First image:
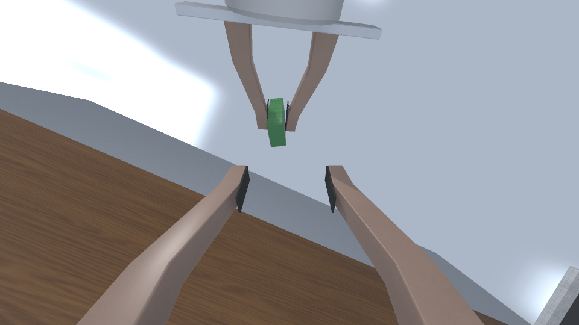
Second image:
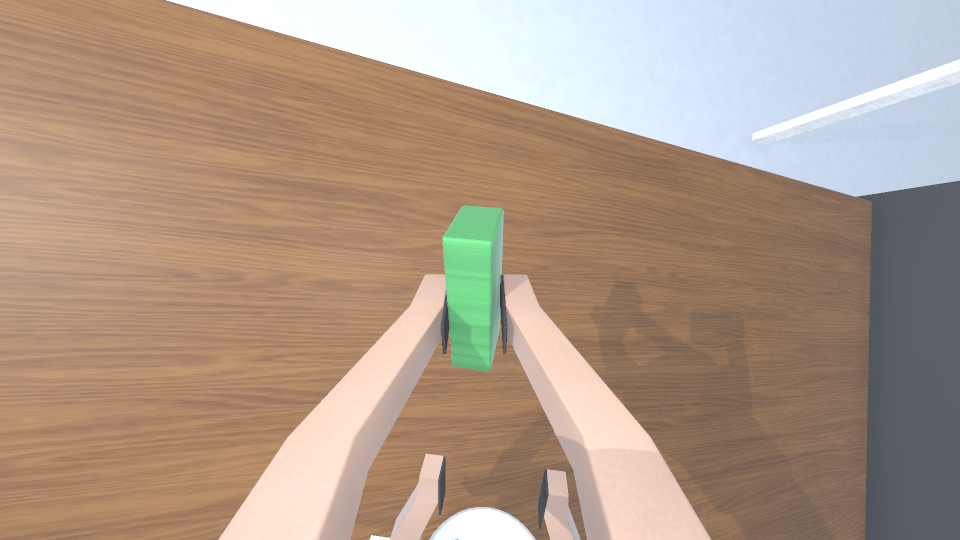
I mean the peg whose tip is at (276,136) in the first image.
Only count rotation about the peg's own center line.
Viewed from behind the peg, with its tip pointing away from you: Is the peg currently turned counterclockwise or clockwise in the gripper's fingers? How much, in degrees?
10° clockwise
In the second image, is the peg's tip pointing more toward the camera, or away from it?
away
